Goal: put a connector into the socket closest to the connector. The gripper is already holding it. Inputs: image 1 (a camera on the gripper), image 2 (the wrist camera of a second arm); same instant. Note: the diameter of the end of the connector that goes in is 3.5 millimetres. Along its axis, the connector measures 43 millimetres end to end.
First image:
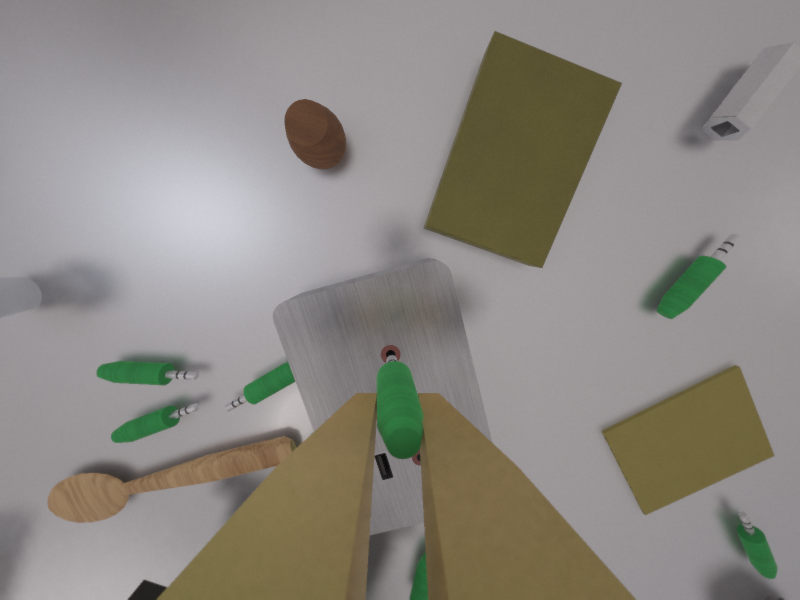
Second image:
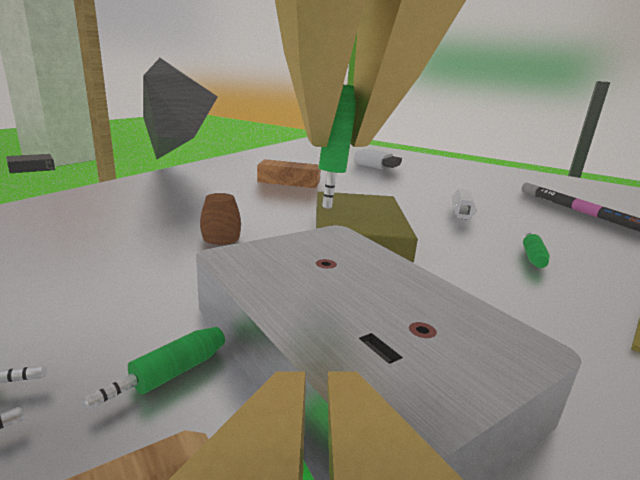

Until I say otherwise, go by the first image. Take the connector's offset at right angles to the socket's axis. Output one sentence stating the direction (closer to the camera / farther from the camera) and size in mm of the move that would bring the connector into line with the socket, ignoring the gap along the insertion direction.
Move it 6 mm farther from the camera.
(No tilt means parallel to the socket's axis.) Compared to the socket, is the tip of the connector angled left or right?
Left.
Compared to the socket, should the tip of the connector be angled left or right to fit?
Right.
